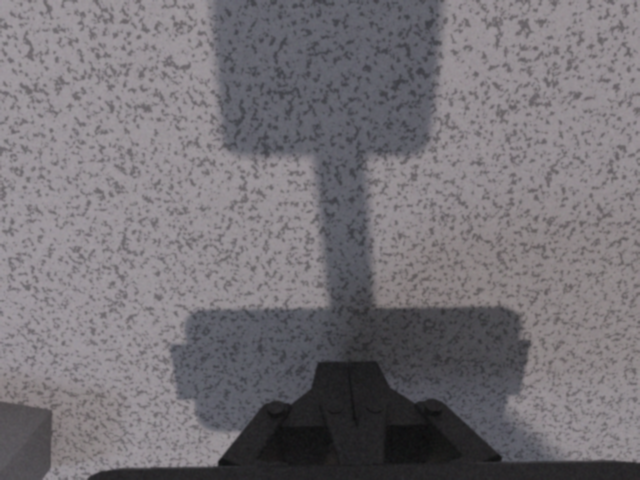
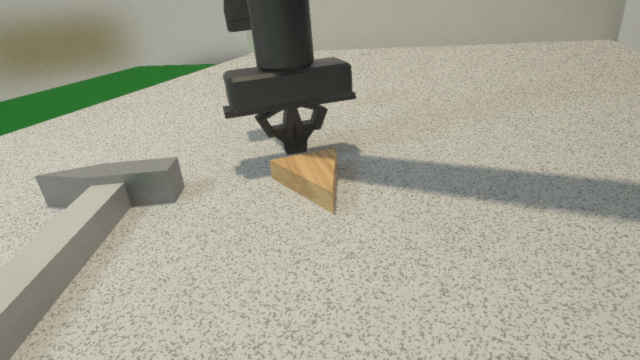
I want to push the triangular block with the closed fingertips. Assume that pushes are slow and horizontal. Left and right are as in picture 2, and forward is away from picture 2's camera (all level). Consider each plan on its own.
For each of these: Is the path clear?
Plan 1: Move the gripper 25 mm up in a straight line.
Yes.
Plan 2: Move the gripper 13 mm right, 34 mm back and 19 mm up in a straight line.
Yes.
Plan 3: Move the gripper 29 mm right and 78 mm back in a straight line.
No.
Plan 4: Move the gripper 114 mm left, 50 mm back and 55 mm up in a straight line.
Yes.
